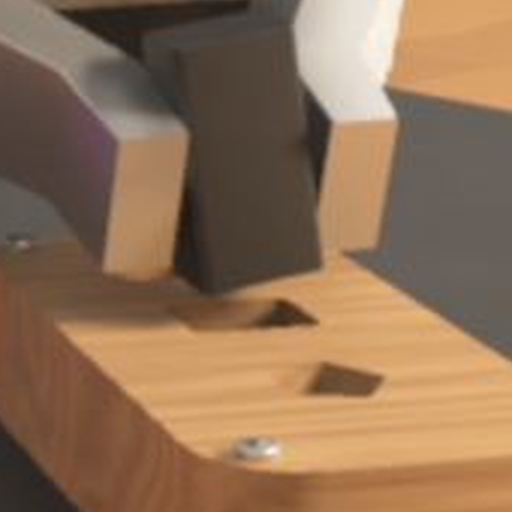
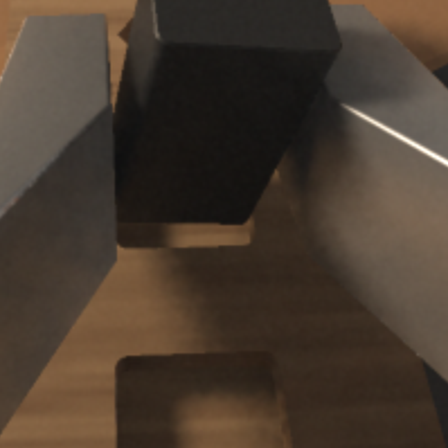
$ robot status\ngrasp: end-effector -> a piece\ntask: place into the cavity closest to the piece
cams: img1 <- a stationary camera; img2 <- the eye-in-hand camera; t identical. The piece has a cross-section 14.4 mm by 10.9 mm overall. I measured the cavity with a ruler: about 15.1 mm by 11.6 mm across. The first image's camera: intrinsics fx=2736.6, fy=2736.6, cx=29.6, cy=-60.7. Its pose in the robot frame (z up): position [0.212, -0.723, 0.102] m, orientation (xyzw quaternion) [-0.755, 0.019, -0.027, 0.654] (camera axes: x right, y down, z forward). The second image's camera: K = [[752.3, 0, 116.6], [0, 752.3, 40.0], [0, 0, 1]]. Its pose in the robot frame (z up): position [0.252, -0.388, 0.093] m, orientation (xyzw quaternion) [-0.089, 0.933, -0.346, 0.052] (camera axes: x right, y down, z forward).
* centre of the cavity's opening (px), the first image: [241, 315]
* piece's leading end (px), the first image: [248, 271]
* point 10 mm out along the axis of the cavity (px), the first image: [244, 227]
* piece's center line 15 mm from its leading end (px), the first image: [231, 141]
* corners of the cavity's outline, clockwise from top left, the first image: [160, 305], [285, 297], [325, 325], [195, 334]
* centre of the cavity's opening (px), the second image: [181, 198]
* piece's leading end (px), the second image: [176, 177]
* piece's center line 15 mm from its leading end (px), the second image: [206, 92]
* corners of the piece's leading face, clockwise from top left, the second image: [106, 132], [235, 136], [250, 226], [110, 223]
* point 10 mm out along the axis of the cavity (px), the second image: [184, 149]
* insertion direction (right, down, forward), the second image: [0.04, 0.65, 0.76]
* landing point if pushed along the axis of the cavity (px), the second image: [175, 200]
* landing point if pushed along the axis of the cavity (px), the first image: [247, 314]
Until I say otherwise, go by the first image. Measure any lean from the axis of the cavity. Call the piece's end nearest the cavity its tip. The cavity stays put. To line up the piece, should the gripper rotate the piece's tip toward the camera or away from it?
Rotate the tip 3° toward the camera.
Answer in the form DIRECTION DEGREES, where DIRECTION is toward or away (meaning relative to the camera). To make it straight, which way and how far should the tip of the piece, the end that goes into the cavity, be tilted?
toward 3
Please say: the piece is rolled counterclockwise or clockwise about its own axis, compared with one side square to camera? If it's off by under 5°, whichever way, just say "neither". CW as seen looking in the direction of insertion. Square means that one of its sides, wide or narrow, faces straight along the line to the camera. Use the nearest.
counterclockwise
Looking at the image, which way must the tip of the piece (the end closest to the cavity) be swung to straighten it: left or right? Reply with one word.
left
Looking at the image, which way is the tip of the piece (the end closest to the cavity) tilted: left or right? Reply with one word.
right
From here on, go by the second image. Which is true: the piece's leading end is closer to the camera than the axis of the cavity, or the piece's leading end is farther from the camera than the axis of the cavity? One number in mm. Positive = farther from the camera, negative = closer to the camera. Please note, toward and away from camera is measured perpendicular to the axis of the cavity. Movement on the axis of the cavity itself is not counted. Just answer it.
-0.3
